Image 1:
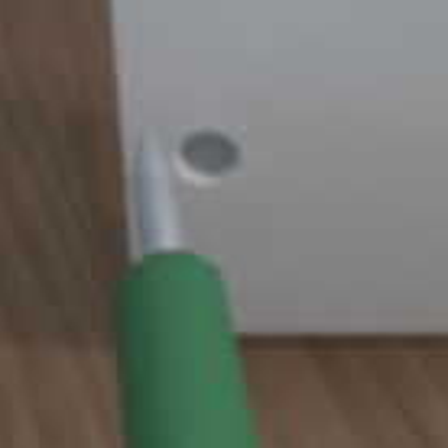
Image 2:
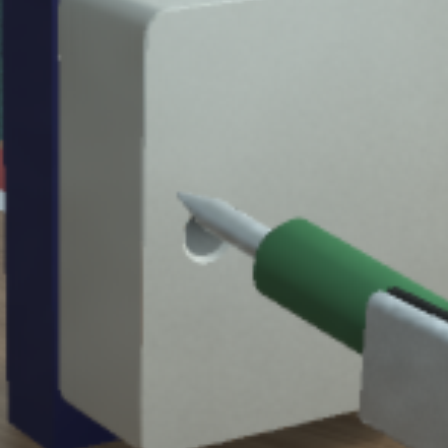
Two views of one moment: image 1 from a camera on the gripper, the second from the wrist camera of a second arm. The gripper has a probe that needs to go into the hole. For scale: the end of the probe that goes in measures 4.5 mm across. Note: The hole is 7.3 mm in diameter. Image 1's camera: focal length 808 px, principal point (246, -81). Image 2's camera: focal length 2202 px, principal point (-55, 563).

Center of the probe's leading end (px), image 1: (144, 128)
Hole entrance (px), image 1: (207, 159)
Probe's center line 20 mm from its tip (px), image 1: (166, 279)
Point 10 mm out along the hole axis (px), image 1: (204, 216)
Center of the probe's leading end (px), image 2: (178, 194)
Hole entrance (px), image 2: (208, 233)
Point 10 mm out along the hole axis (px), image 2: (247, 252)
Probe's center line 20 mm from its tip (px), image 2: (279, 254)
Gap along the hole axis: 3.4 mm
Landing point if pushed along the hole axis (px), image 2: (165, 188)
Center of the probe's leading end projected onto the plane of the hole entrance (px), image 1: (147, 111)

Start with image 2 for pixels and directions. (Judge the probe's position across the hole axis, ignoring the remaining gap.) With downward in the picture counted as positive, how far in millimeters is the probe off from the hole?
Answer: -2.9 mm

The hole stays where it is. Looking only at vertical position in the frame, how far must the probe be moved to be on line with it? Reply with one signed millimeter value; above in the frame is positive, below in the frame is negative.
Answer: -2.9 mm

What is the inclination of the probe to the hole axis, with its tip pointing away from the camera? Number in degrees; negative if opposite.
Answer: -16

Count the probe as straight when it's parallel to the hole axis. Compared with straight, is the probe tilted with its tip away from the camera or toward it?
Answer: It's tilted with its tip toward the camera.

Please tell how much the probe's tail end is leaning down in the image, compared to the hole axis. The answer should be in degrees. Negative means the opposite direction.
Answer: 4

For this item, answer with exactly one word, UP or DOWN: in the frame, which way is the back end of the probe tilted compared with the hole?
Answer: DOWN

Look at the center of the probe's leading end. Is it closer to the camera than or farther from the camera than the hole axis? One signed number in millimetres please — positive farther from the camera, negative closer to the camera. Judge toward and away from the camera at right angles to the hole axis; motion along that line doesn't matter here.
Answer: -10.4

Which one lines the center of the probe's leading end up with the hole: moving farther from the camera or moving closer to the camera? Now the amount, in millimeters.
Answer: 10.4 mm farther

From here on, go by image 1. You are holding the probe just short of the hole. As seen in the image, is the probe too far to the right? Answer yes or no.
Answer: No
